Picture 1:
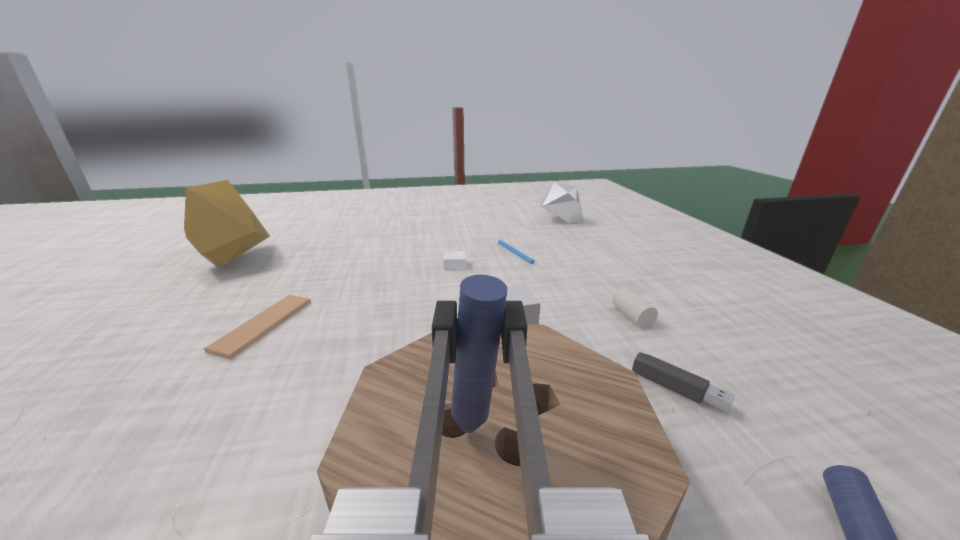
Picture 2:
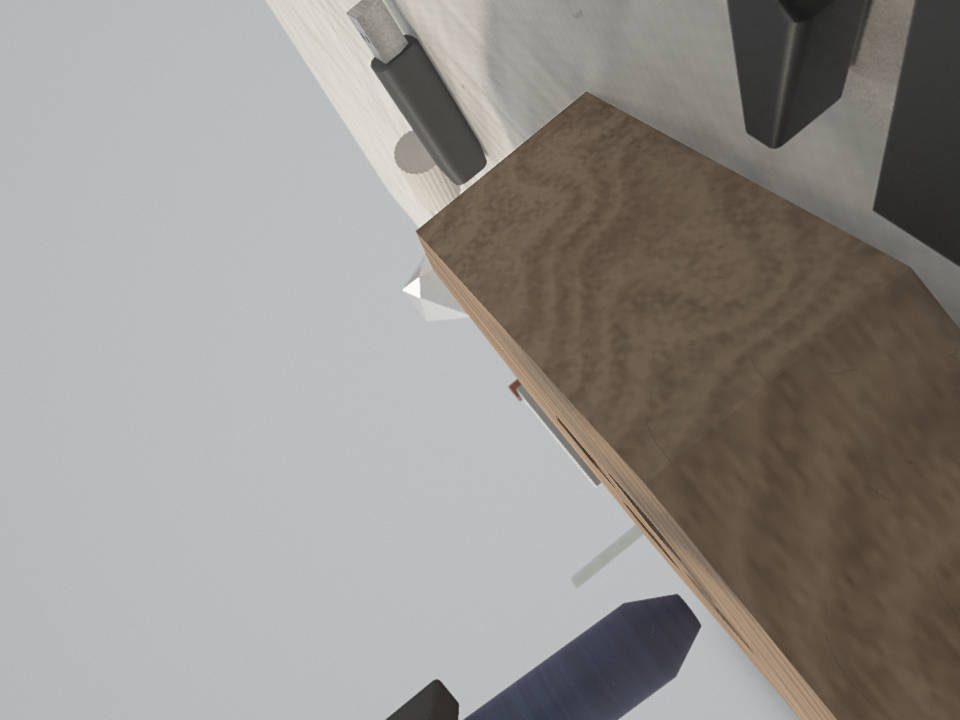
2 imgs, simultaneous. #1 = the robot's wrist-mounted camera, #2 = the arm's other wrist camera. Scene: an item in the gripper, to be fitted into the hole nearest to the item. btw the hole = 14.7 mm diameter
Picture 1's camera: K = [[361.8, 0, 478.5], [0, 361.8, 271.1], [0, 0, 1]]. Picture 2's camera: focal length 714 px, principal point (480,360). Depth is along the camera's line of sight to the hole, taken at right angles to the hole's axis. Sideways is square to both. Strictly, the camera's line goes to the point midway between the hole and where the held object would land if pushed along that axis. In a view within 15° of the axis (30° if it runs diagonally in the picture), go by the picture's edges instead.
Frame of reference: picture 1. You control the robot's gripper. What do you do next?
Tilt the item's tail end 5 degrees to the left and 5 degrees further from the camera, pivoting on its tip. Move the item 6 mm to the left and 7 mm further from the camera. Then push it straight in.
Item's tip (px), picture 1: (468,425)
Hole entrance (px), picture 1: (453,419)
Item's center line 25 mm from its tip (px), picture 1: (473,379)
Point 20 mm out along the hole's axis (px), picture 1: (452,382)
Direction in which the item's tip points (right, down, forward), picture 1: [-0.09, 0.86, 0.51]
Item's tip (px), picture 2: (688,609)
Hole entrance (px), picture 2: (717,610)
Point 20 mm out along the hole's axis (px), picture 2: (631,681)
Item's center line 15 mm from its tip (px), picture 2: (617,662)
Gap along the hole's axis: 4 mm
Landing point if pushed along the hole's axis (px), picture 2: (706,595)
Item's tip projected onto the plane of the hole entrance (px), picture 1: (468,432)
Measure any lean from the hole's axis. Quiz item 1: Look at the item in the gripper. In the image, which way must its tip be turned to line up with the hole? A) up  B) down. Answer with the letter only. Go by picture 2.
A
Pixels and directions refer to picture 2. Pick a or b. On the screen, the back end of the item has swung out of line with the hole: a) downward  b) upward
b
